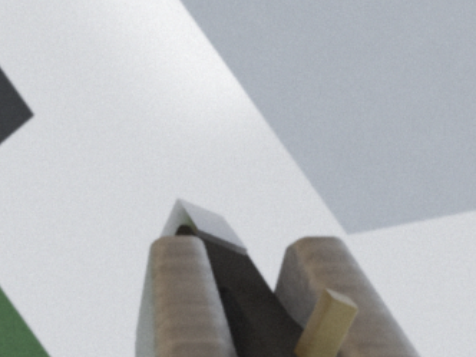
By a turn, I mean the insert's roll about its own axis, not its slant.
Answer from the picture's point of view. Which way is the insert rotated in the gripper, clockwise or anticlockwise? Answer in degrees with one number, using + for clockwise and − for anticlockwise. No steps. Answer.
23

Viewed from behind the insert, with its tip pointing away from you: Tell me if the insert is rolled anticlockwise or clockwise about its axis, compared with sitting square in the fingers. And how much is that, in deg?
23° clockwise

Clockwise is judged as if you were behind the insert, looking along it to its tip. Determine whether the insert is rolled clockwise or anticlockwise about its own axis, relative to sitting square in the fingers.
Clockwise

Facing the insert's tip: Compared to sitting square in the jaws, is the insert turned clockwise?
No
